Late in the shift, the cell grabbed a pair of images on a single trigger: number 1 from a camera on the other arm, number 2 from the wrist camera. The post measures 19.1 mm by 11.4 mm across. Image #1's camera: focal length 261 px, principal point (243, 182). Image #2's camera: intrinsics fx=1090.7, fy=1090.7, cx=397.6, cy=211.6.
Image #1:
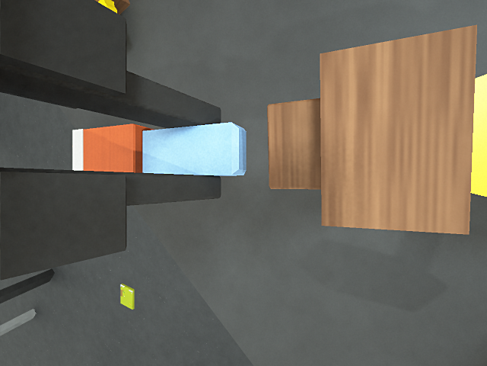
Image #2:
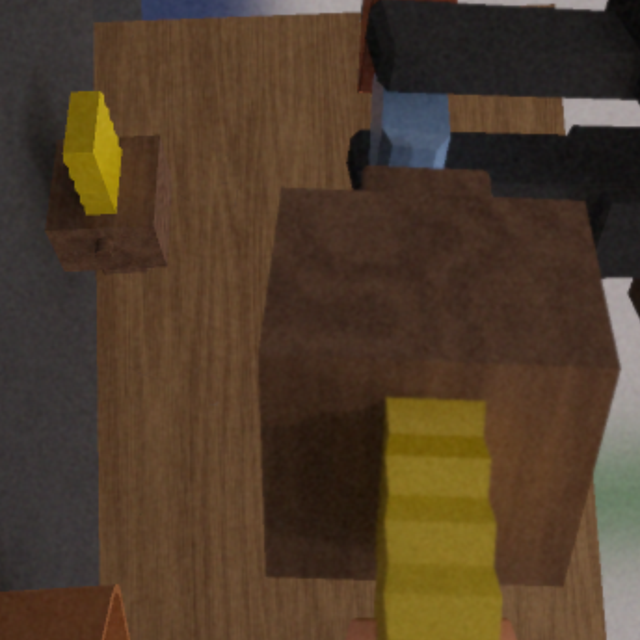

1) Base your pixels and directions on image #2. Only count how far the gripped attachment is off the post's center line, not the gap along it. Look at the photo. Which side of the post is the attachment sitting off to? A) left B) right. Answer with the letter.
B

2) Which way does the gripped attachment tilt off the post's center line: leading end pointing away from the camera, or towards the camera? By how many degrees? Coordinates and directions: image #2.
0.0°

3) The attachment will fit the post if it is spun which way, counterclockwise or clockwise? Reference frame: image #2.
clockwise
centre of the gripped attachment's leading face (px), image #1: (275, 148)
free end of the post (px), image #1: (242, 150)
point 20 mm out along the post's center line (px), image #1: (295, 147)
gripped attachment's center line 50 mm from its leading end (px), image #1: (448, 138)
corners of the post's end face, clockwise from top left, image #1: (238, 128), (246, 131), (246, 170), (238, 169)
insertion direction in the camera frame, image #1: [-0.92, 0.00, 0.38]
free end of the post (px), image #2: (407, 183)
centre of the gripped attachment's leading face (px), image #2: (420, 235)
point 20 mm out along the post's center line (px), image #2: (408, 261)
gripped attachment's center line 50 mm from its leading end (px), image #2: (426, 492)
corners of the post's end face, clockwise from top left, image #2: (392, 145), (436, 150), (422, 220), (380, 215)
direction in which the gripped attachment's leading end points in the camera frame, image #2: [0.00, -0.62, 0.78]
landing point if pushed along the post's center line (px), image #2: (419, 184)
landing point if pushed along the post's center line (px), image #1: (240, 149)
